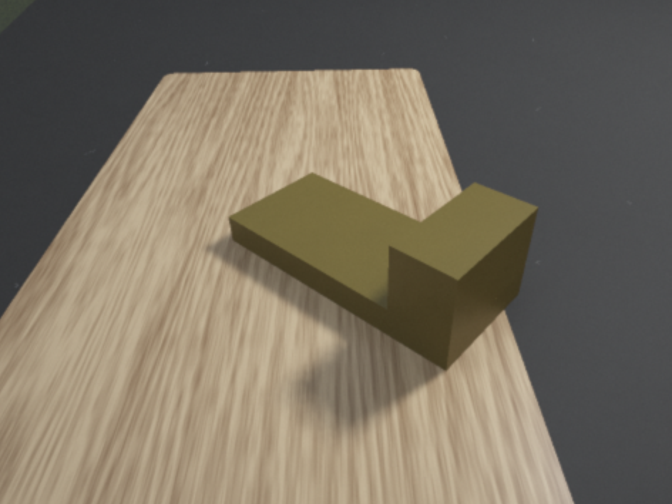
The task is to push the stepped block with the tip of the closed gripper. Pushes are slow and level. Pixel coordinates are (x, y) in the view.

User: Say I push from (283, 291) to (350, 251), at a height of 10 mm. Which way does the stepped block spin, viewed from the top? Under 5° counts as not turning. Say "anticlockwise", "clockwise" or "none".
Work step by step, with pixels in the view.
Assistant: In the view, it goes mostly right.
The center of mass is at (395, 255). Projected to the push's height, it's at (395, 264).
The push's line passes above the center of mass.
Pushing right, above the center of mass, turns it clockwise.
Answer: clockwise
